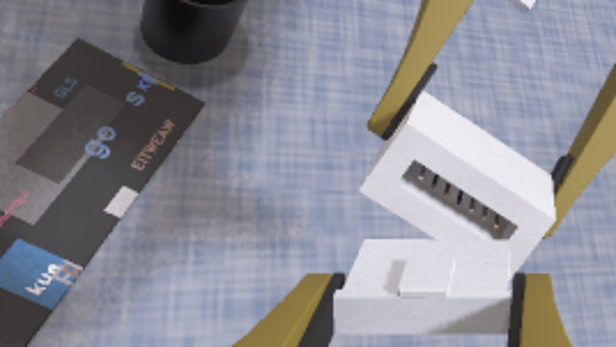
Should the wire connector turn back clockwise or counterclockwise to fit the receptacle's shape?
clockwise

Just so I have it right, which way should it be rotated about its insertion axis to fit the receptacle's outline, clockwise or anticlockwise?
Clockwise

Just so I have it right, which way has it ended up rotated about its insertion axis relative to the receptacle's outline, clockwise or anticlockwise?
Anticlockwise

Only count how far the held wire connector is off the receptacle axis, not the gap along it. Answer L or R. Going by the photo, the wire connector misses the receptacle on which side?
L

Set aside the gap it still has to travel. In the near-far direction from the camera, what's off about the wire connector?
It's too near the camera.

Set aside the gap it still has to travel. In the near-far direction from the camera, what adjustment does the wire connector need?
Move it farther from the camera.
